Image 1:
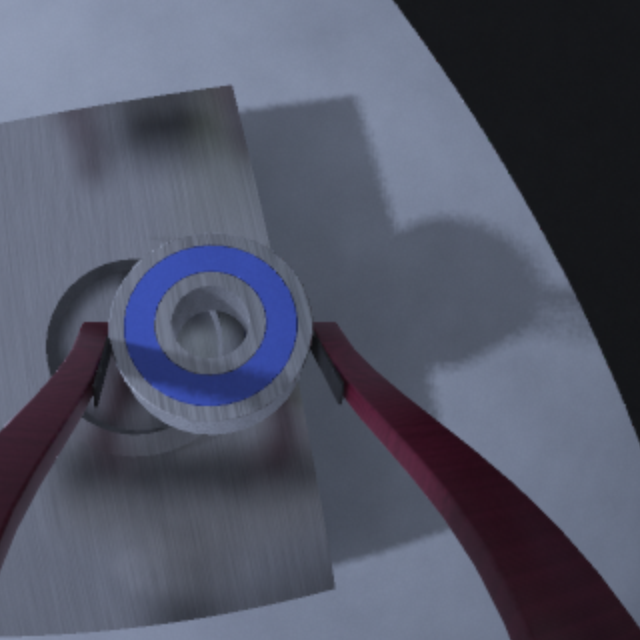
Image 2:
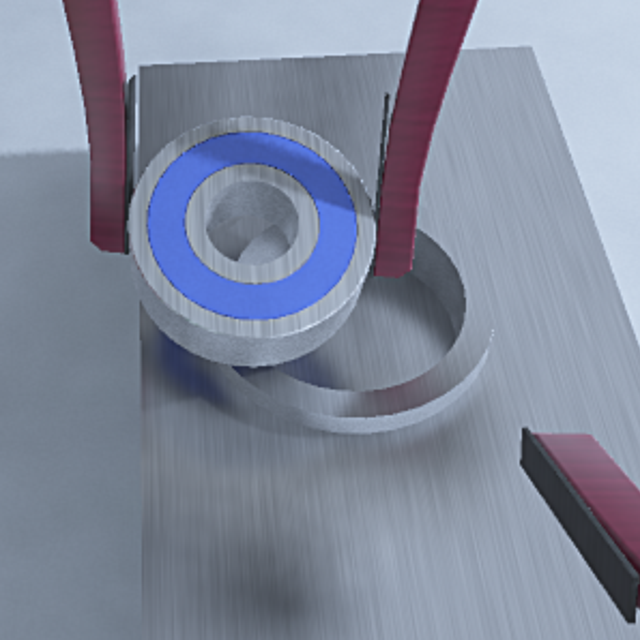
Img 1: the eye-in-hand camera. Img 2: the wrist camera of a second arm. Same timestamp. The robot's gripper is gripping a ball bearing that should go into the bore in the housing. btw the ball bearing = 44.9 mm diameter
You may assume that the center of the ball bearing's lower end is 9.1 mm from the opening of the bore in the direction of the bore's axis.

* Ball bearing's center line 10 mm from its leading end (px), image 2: [250, 232]
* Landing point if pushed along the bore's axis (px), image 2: [247, 284]
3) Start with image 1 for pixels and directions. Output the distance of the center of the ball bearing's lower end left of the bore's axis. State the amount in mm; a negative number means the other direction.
-19.4
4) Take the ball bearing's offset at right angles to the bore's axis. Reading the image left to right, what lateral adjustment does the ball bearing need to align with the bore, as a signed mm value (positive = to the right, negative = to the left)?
-19.4 mm
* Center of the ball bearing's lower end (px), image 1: [212, 343]
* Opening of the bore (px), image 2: [346, 293]
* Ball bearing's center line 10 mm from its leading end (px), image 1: [211, 328]
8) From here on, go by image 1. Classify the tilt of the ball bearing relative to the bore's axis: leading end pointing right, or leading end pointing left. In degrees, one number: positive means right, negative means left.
5
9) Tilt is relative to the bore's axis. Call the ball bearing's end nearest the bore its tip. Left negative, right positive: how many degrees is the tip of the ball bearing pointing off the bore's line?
5°
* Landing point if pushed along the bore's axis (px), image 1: [210, 345]
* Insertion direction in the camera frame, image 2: [0.04, 0.70, 0.72]
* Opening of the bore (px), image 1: [133, 346]
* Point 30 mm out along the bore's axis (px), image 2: [356, 187]
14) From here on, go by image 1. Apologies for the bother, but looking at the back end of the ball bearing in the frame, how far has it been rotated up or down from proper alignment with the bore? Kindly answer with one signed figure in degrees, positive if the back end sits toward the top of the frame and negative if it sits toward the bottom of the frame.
+15°
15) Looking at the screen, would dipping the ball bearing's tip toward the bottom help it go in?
No
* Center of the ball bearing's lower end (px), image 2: [247, 255]
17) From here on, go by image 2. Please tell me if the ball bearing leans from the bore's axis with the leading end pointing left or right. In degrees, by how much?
Left, 4°
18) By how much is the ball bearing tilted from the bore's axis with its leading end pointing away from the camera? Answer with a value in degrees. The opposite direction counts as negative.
15
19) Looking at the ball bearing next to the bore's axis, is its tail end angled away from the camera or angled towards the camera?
Towards
